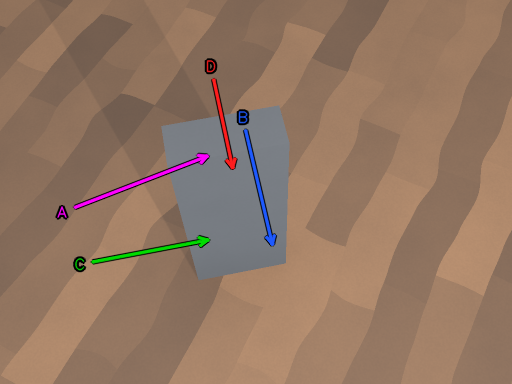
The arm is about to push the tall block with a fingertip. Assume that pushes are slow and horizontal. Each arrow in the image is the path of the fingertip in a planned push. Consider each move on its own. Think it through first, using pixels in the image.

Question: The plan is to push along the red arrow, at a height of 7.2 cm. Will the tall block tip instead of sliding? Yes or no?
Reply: Center of mass: (233, 205)
Path: (213, 79) to (232, 167)
The push is 7.2 cm up, and the edge of the base is 0.7 cm past the center of mass.
Tipping takes table friction over about 0.1, and most tables have more.
Answer: Yes

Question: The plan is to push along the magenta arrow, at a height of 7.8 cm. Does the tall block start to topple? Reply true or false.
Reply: Center of mass: (233, 205)
Path: (75, 207) to (207, 156)
The push is 7.8 cm up, and the edge of the base is 1.8 cm past the center of mass.
Tipping takes table friction over about 0.2, and most tables have more.
Answer: true
